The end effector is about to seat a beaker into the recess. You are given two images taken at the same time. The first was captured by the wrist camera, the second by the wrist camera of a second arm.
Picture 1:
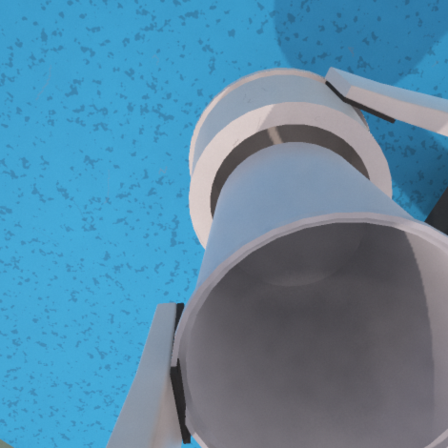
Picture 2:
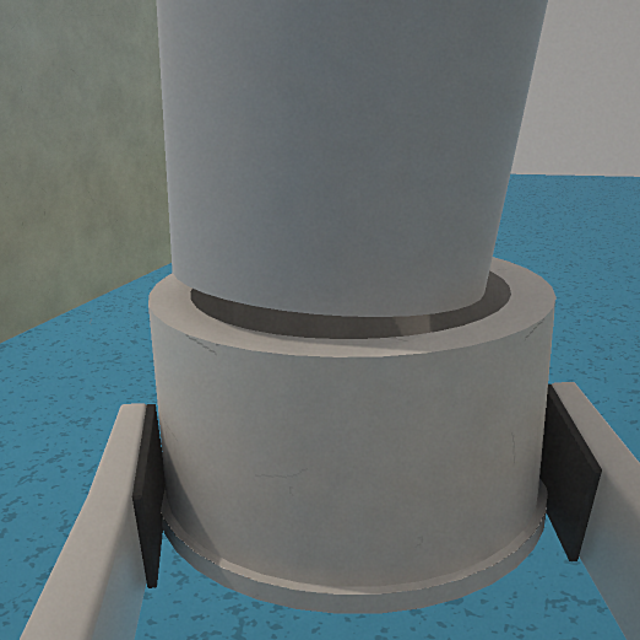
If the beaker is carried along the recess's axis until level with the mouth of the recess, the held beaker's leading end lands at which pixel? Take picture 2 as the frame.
[327, 289]
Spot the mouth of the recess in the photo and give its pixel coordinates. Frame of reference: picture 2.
[348, 285]
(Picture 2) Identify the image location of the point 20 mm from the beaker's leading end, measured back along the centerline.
[338, 137]
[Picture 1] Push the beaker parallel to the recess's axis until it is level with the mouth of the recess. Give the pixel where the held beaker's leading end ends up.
[292, 215]
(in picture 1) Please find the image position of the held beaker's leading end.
[293, 218]
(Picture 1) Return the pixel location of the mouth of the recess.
[291, 203]
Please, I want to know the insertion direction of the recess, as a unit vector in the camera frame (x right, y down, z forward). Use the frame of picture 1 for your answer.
[-0.08, -0.50, 0.86]
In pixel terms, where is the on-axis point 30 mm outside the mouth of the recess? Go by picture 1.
[303, 252]
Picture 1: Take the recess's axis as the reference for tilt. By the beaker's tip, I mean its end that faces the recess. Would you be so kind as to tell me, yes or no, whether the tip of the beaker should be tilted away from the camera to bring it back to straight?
No
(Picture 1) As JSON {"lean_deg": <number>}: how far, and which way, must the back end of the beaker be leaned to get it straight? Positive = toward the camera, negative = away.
{"lean_deg": -5}
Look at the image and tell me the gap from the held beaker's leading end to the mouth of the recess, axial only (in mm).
2 mm
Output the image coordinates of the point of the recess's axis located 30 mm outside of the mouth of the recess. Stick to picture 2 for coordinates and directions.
[347, 79]
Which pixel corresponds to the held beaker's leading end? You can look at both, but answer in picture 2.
[327, 274]
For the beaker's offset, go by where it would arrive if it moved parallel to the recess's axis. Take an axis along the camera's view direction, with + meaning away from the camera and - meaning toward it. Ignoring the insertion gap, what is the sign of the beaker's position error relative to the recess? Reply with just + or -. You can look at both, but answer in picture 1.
+
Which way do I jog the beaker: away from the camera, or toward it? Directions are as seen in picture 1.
toward
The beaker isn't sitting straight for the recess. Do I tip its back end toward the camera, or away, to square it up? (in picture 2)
Toward
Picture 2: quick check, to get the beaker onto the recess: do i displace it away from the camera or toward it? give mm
away from the camera, 2 mm
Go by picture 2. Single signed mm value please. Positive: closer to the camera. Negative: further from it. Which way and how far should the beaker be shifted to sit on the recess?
-2
